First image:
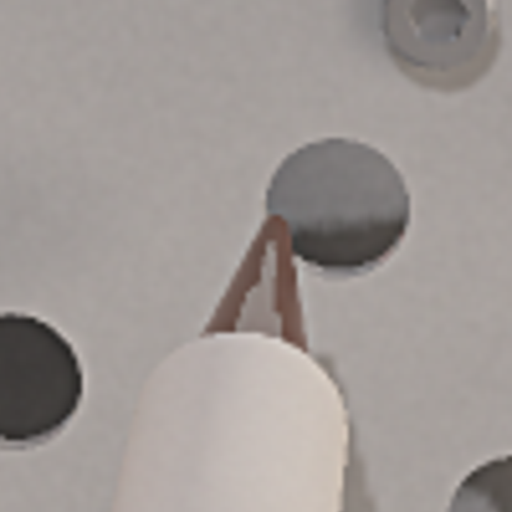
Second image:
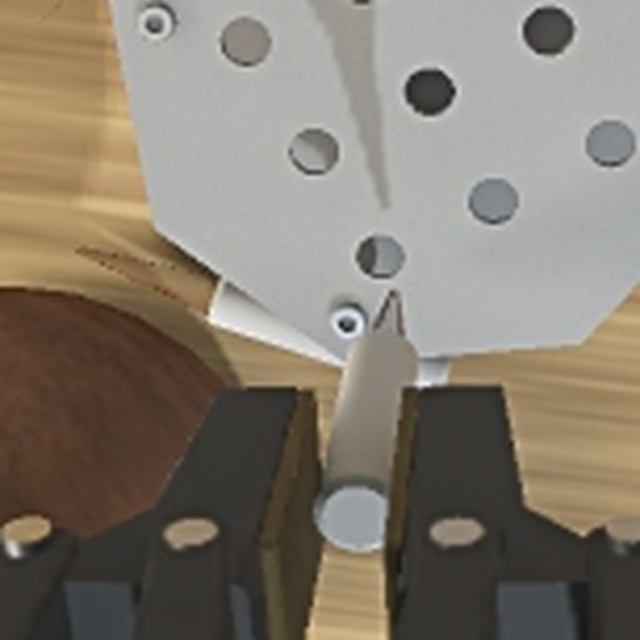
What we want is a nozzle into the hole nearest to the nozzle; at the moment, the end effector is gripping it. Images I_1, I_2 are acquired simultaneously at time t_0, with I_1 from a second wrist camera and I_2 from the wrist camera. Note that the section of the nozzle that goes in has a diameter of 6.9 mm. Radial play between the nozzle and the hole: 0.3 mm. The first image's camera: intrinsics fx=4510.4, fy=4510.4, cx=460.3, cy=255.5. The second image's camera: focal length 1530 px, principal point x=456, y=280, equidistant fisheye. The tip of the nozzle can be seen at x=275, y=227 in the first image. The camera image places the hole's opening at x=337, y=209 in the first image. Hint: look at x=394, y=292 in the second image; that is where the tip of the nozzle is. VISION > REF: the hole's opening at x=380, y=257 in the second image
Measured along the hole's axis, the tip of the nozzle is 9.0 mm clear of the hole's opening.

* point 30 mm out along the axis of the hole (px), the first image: x=313, y=387
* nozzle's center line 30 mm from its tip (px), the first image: x=233, y=470
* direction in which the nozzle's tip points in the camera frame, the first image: [0.02, -0.35, 0.94]
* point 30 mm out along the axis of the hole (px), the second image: x=362, y=349
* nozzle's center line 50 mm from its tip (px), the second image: x=369, y=446
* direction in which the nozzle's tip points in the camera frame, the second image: [0.02, -0.35, 0.94]
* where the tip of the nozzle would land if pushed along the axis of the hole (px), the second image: x=398, y=266
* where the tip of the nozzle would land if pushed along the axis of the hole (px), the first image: x=283, y=180
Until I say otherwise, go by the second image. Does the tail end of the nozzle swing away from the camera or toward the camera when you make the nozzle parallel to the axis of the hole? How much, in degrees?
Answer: away, 5°
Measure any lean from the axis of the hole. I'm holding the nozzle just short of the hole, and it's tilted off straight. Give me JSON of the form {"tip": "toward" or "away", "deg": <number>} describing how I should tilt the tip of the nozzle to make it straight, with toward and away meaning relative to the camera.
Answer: {"tip": "toward", "deg": 5}
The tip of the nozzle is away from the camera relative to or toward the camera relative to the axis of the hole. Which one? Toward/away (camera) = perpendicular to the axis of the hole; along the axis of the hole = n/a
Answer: away
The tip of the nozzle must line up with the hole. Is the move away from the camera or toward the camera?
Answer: toward
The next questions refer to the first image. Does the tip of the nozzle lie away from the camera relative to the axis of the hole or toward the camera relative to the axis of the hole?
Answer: toward
